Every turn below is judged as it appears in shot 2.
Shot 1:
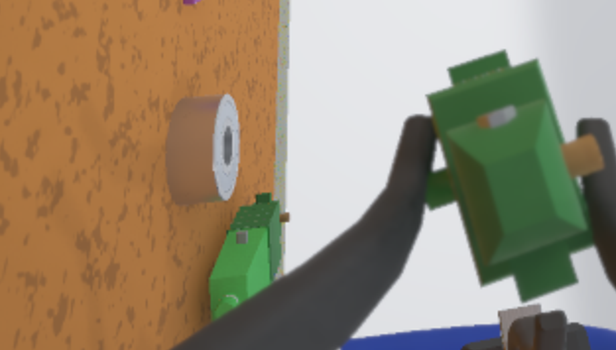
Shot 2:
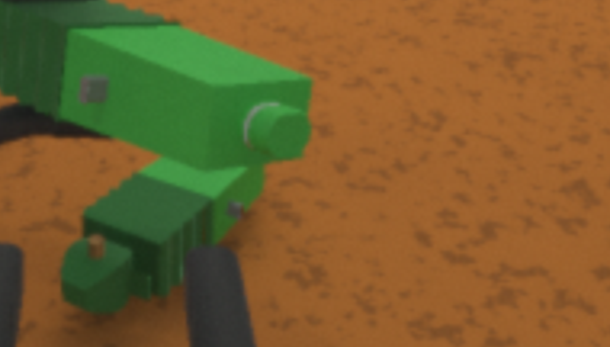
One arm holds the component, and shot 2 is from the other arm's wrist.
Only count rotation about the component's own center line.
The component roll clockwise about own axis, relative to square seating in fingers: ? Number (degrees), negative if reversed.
19
